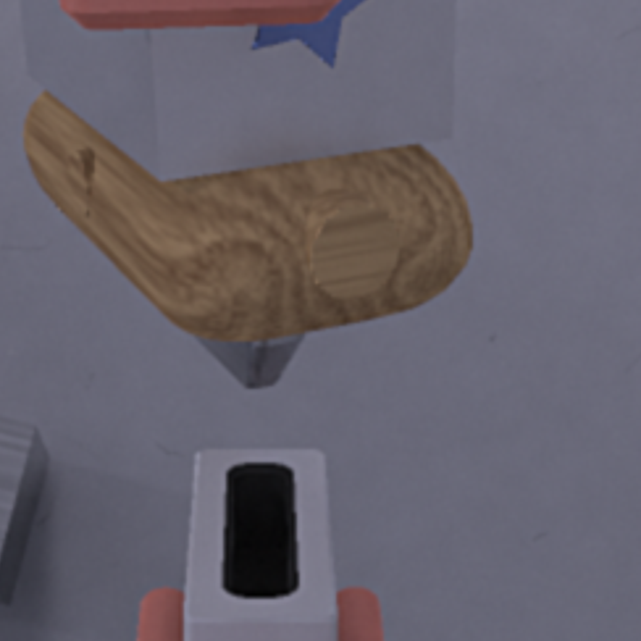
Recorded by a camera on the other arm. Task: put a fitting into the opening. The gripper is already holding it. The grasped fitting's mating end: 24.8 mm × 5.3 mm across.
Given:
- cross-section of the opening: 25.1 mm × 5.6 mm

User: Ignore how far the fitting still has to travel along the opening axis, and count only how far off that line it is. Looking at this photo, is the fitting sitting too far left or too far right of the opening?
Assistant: It's sitting too far left.
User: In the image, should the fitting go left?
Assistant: No
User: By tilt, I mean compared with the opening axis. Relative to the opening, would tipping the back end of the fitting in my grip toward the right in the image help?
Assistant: Yes
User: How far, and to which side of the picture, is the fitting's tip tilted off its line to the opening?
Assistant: 2° to the right
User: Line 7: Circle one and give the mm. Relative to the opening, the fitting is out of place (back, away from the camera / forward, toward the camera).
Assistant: Back, away from the camera, 1.2 mm
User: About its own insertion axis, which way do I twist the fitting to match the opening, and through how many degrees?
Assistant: Clockwise, through 22 degrees.
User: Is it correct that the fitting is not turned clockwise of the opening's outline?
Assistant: Yes
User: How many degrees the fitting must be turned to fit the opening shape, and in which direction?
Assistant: 22° clockwise
